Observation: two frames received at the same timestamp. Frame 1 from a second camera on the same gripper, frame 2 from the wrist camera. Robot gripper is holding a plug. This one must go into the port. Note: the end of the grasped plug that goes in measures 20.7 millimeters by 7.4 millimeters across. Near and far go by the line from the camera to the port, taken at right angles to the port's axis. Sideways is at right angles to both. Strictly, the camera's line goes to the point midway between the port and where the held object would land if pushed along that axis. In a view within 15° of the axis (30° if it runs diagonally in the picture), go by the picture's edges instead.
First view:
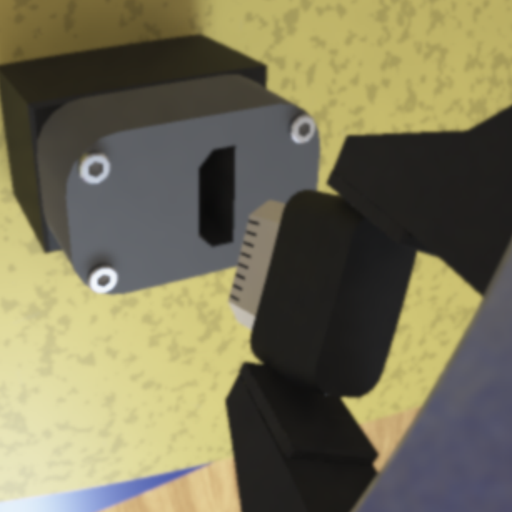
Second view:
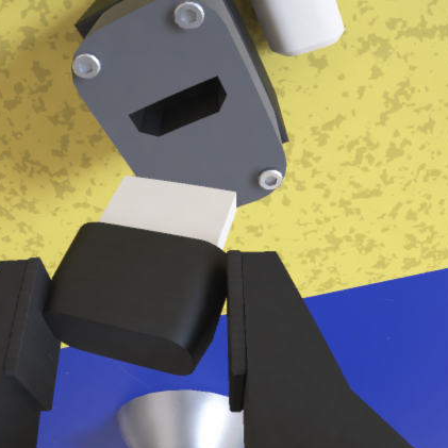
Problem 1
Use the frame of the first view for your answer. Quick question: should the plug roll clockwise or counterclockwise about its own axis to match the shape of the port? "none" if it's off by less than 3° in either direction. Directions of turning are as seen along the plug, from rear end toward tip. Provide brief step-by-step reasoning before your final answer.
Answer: Across its tip, its midline runs from [240, 322] to [272, 200]
Matched to the port, that would run from [262, 320] to [250, 200]
So it's rolled about 23° clockwise
Answer: Counterclockwise

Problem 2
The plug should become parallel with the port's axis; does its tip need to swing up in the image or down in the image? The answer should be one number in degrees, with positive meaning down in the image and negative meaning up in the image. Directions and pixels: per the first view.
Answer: -11

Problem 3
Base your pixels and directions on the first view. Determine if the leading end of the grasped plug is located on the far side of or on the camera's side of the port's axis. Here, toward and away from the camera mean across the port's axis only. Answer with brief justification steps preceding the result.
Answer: The first view: tip at [257, 261], port at [216, 199]
The second view: tip at [181, 196], port at [180, 109]
Let g be the gap along the axis, d the offset away from the first view's camera, and s the offset downward in the first view
s ≈ 3.1 mm
In the first view it looks 11.9 mm out along the axis: 0.61 g + 0.8 d - 0.01 s = 11.9
In the second view it looks 15.7 mm out along the axis: 0.44 g - 0.86 d + 0.26 s = 15.7
Solving: g = 25.3 mm, d = -4.4 mm
Answer: Camera's side

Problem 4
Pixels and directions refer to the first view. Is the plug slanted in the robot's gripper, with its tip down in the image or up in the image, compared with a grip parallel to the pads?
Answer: Down

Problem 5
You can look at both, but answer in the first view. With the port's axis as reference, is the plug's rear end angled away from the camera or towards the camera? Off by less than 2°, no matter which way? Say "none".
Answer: Towards
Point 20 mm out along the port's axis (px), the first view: [267, 246]
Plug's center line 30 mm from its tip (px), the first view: [363, 306]
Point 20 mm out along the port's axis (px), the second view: [175, 157]
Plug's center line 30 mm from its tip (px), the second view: [118, 337]
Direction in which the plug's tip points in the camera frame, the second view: [0.28, -0.82, 0.49]
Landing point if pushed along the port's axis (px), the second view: [186, 130]
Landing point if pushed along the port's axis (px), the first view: [193, 199]
